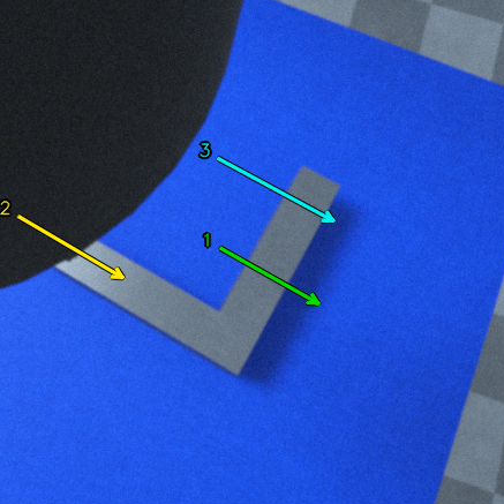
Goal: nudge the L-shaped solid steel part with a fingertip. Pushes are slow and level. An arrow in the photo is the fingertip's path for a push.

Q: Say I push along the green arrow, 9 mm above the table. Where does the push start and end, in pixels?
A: From (220, 248) to (317, 303)

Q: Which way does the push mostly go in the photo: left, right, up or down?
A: right

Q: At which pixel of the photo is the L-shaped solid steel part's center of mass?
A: (209, 279)

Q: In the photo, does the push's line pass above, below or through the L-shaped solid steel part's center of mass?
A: Above it

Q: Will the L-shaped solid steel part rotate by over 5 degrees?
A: Yes
